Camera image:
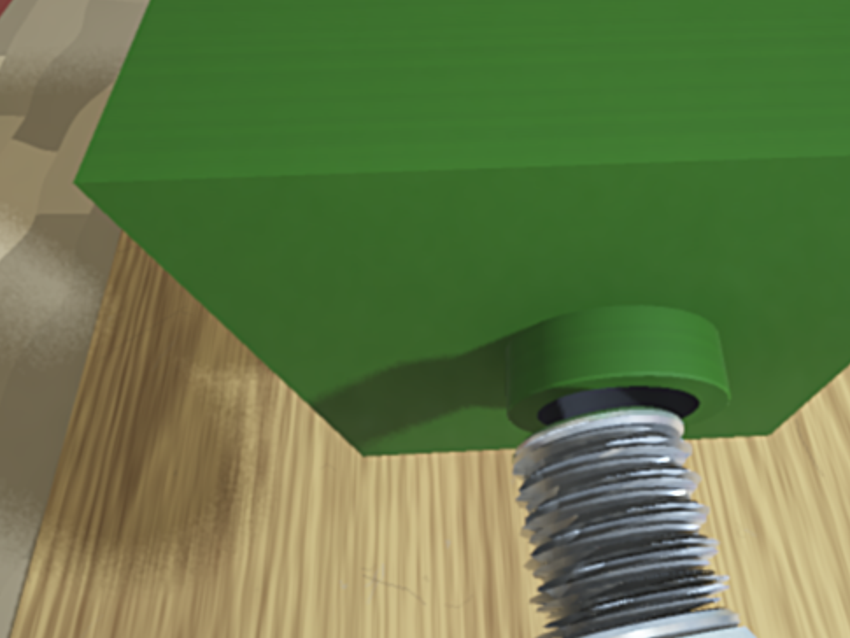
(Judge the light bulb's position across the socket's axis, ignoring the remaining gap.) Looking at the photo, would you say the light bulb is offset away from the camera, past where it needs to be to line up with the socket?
No

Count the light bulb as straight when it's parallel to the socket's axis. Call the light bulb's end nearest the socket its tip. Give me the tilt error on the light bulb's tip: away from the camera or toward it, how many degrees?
Away from the camera, 3°

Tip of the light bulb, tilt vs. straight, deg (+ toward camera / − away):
-3°

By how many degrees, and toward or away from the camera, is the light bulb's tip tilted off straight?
3 degrees, away from the camera.

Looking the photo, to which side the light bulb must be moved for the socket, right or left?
Right

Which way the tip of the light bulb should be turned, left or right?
It should be turned to the right.
